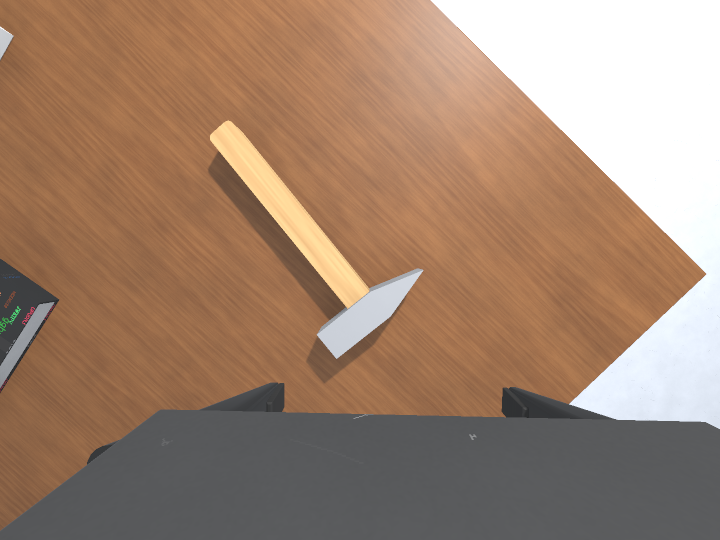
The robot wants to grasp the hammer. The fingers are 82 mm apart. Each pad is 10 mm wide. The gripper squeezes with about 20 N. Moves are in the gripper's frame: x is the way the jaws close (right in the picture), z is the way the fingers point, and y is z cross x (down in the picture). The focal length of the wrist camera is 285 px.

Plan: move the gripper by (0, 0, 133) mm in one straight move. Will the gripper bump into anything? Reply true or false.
false
